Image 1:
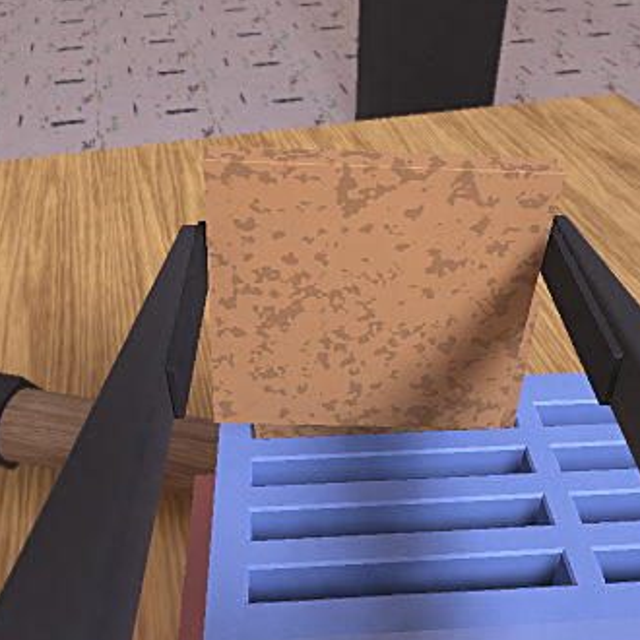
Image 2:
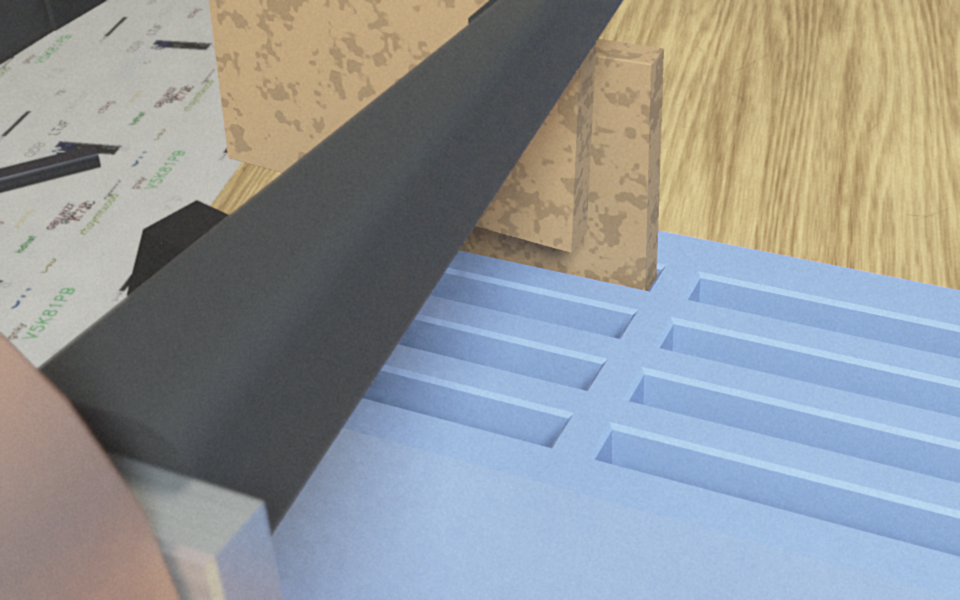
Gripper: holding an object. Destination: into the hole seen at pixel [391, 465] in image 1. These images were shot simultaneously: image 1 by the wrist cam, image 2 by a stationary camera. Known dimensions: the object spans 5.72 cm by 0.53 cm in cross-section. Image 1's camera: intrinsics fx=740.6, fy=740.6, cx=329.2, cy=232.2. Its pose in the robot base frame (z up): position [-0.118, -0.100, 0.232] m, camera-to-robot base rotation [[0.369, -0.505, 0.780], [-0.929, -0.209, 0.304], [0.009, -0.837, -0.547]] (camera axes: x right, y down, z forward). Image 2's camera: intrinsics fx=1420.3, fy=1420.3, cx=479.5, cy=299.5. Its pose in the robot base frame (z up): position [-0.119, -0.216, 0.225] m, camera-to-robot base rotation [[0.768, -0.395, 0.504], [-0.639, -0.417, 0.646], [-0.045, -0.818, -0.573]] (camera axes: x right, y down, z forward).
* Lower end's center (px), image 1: (357, 416)
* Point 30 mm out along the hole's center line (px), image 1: (400, 358)
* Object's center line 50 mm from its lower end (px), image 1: (380, 205)
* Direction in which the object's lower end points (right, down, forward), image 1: [-0.06, 0.84, 0.54]
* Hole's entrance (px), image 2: (439, 281)
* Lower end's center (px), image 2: (399, 195)
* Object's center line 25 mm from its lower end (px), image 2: (393, 38)
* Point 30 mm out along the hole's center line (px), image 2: (425, 98)
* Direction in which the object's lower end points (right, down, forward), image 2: [0.00, 0.81, 0.59]
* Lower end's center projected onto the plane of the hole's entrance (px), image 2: (405, 260)
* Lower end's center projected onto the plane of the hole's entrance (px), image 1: (355, 454)

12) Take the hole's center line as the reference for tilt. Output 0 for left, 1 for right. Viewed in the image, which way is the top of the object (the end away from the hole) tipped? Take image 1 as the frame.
1

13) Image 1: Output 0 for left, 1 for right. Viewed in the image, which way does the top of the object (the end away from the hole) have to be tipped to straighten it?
0

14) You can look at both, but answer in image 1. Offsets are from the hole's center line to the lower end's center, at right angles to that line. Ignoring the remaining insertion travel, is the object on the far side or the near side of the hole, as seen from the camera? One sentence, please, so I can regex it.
It is on the far side.

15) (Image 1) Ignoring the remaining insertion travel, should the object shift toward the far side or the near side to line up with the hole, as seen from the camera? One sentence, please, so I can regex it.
It should shift toward the near side.

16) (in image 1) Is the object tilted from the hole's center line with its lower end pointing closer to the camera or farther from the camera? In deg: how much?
Closer, 1°

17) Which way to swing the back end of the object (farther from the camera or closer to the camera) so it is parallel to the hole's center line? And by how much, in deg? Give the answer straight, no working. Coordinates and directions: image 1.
Closer, 1°

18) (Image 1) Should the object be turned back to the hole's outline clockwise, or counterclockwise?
counterclockwise

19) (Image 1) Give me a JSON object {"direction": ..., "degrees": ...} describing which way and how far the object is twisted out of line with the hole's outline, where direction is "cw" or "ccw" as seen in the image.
{"direction": "cw", "degrees": 2}
